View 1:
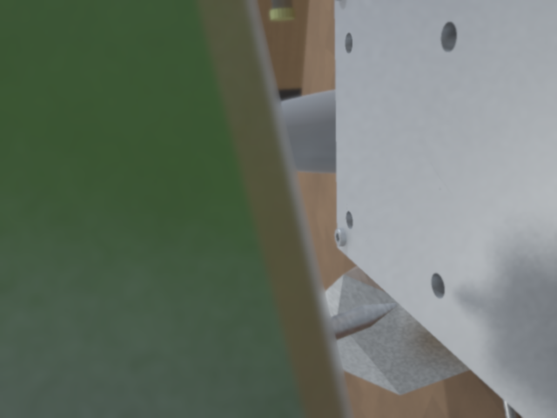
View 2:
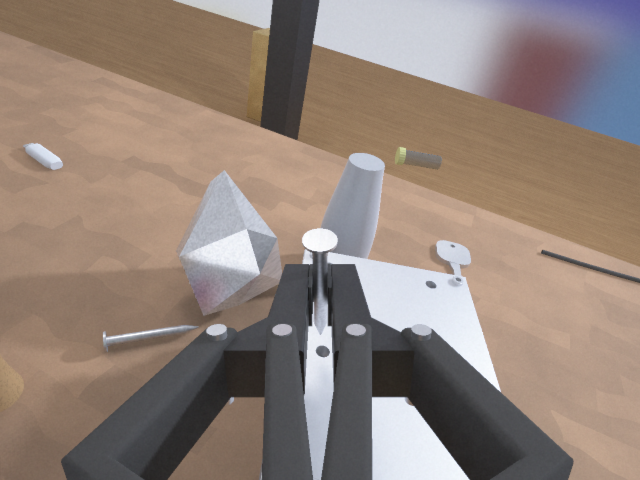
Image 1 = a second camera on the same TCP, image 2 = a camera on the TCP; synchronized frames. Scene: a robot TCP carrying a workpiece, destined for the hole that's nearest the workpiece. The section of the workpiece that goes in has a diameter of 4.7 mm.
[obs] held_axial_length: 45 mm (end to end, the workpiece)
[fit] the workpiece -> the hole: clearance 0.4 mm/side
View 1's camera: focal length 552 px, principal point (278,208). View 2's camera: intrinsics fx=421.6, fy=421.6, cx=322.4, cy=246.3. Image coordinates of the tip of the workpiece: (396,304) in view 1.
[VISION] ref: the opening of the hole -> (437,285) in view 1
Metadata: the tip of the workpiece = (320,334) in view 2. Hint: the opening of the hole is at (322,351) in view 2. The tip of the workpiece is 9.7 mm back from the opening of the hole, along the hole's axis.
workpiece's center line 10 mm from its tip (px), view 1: (353,321)
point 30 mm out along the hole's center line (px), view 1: (301,306)
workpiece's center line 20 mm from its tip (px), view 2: (320,297)
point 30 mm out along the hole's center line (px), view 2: (339,295)
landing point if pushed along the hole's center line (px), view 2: (315,350)
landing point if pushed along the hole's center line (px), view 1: (438,297)

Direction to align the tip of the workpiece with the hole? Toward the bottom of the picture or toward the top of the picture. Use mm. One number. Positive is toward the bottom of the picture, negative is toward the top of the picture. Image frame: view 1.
-2.5

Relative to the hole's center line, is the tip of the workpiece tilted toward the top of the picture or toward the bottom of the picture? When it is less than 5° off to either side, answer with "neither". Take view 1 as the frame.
up

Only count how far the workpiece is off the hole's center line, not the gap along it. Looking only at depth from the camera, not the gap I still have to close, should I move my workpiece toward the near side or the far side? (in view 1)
Toward the near side.

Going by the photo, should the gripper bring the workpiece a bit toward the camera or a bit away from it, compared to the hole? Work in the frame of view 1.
A bit toward the camera, 1.0 mm.

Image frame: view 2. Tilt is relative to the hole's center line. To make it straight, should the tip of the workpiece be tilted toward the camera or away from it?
The tip should be tilted 5° toward the camera.

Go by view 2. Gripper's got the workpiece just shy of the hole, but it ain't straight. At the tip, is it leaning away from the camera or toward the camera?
Away

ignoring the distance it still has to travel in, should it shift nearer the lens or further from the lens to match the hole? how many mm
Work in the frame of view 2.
further from the lens, 0.7 mm

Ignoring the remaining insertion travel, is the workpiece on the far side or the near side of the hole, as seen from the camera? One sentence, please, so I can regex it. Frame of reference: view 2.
It is on the near side.
